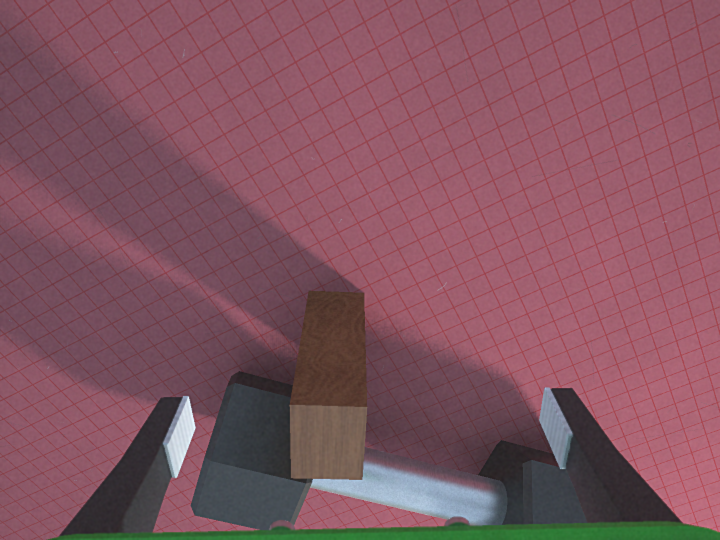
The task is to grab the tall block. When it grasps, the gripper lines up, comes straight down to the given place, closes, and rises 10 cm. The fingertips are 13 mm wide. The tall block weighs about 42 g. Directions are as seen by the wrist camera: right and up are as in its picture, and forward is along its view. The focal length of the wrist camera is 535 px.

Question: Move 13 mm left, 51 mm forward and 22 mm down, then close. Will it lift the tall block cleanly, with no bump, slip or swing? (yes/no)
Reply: yes
